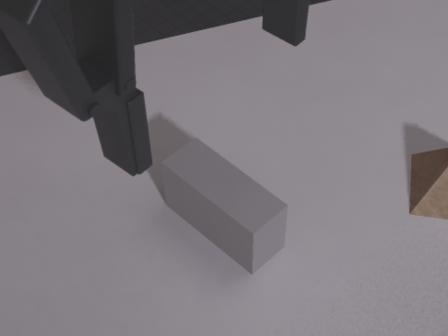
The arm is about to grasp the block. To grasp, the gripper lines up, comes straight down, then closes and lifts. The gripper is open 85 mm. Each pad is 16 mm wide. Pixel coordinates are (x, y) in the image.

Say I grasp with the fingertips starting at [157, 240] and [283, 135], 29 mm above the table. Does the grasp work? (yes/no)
yes
